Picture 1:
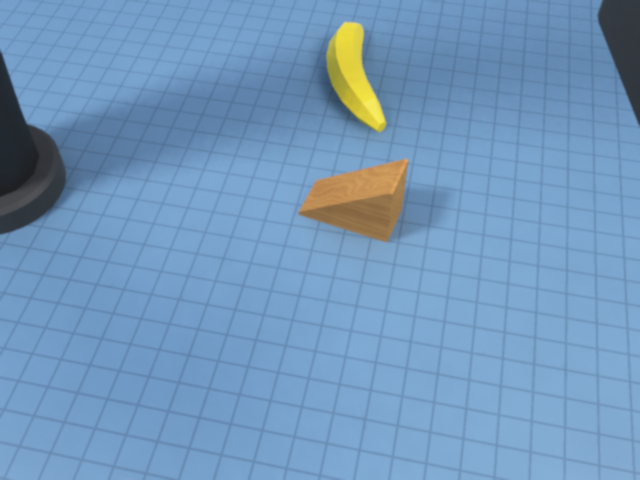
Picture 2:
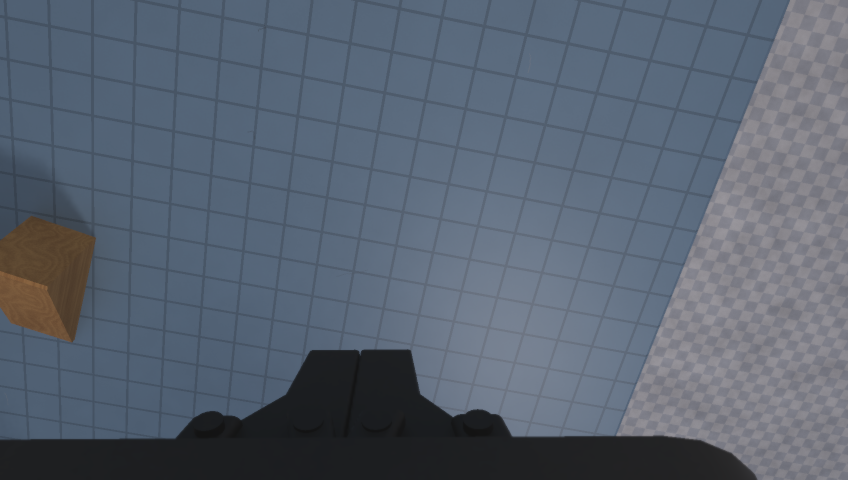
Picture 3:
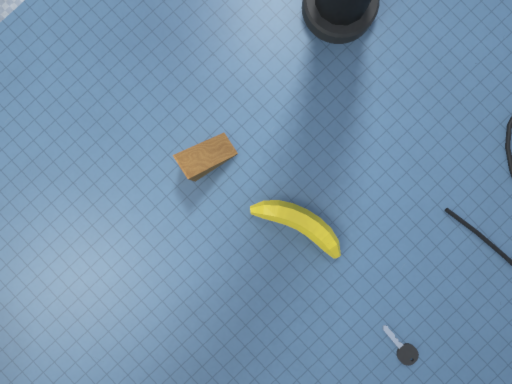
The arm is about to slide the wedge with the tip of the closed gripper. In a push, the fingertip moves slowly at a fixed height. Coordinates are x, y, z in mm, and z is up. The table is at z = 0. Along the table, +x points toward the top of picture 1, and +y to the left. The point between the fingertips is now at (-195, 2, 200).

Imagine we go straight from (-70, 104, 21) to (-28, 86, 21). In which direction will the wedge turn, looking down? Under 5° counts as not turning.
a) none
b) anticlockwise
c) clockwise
a
